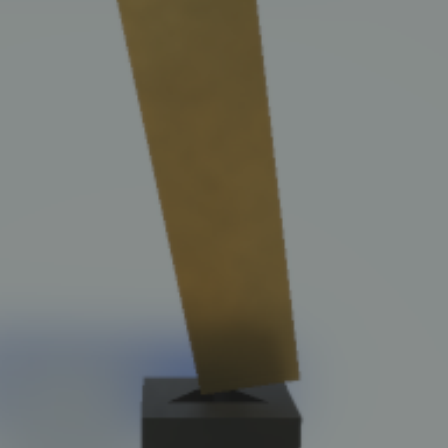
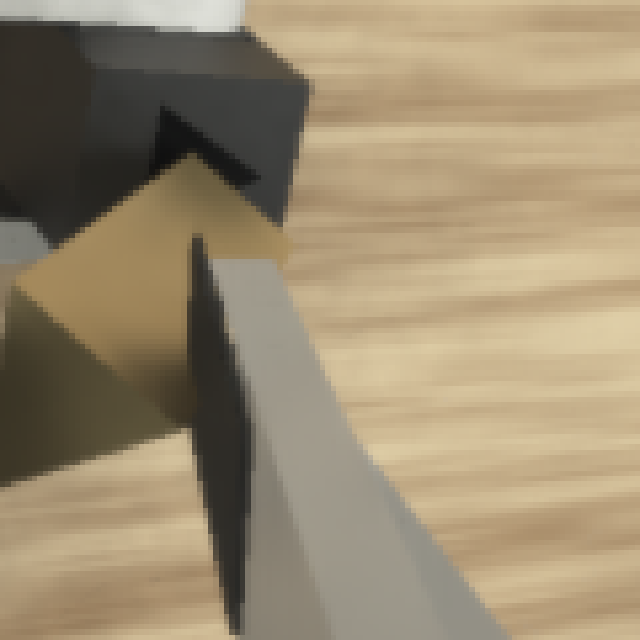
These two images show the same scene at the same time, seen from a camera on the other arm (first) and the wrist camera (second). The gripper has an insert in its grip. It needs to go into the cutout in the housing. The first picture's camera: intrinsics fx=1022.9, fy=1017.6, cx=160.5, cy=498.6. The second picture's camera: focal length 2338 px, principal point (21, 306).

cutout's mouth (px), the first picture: (216, 395)
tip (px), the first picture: (248, 368)
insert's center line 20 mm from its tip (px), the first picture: (225, 230)
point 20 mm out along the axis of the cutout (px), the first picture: (219, 226)
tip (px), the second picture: (218, 228)
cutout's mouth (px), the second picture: (187, 173)
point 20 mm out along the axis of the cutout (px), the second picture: (268, 257)
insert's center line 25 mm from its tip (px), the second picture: (183, 265)
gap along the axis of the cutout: 2.7 mm
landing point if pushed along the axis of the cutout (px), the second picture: (207, 217)
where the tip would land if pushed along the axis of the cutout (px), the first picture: (247, 390)
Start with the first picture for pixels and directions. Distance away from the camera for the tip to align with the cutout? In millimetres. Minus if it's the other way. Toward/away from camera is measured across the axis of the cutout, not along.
-2.9
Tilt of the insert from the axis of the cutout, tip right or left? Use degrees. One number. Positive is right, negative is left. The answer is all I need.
9
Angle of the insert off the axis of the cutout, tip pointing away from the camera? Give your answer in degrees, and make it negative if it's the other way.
29
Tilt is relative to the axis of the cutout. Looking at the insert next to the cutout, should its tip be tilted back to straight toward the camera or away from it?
Its tip should be tilted back toward the camera.
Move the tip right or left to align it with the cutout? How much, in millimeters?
left, 3.8 mm
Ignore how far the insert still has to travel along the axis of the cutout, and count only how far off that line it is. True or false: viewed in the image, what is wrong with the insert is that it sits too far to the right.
True
